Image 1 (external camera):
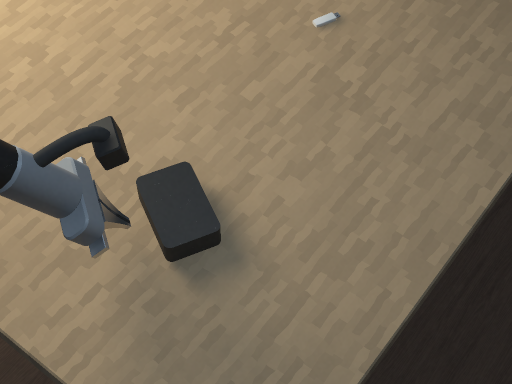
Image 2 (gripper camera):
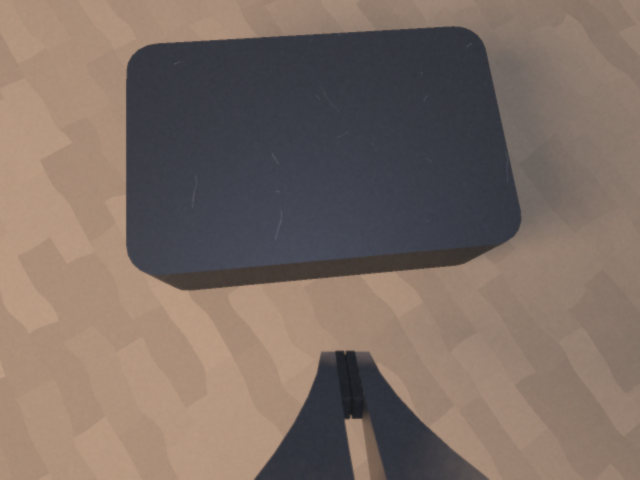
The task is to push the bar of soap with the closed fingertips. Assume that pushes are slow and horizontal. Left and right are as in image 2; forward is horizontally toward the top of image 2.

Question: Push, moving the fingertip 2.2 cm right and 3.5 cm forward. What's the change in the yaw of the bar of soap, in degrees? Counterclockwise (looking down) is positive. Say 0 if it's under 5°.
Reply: 14
